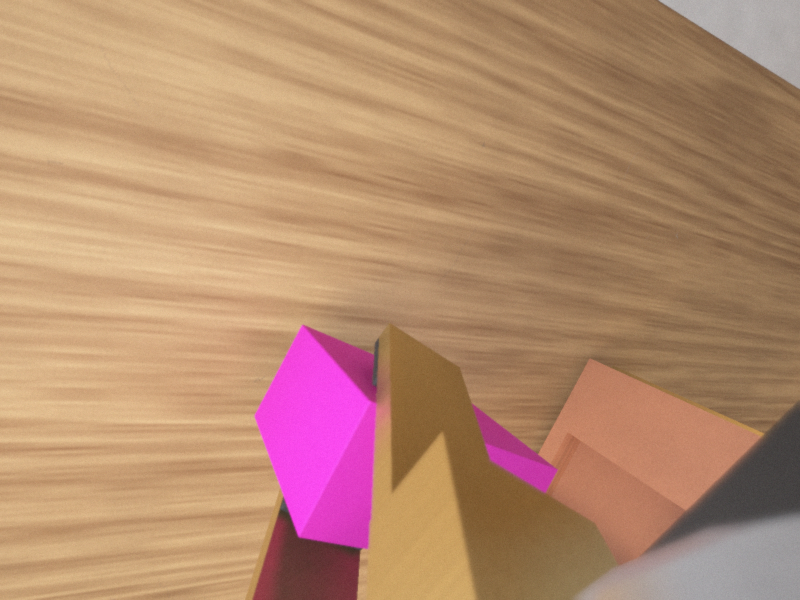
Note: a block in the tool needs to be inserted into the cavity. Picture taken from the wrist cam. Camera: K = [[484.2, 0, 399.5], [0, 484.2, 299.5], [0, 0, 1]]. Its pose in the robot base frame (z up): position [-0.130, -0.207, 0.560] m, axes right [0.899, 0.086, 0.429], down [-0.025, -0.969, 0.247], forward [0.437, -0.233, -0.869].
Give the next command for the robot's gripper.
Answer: It's lined up and straight, so slide it straight in.
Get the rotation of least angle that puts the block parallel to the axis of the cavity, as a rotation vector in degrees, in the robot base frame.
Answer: [0, 0, 0]
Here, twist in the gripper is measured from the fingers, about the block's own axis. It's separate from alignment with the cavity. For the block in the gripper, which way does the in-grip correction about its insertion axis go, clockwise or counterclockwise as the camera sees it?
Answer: clockwise
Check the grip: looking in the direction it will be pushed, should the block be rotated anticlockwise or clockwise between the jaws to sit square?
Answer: It should be rotated clockwise between the jaws.
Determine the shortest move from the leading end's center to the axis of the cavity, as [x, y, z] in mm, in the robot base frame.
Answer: [-0.1, -0.1, 0.4]
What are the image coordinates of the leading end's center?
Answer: (474, 466)
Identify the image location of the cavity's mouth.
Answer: (600, 508)
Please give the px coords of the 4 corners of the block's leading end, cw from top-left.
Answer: (452, 388), (558, 469), (502, 572), (412, 464)
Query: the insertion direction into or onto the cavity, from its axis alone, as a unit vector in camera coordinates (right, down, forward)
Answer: [0.77, 0.40, 0.49]
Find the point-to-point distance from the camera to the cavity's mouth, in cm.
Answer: 19.1 cm
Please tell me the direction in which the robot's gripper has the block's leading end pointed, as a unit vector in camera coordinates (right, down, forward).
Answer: [0.77, 0.40, 0.50]
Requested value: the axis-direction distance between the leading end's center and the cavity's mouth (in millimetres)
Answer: 61.3 mm
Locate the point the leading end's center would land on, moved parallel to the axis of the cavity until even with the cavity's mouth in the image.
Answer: (599, 507)
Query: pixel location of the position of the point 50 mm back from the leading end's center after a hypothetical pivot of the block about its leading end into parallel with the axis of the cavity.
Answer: (320, 416)
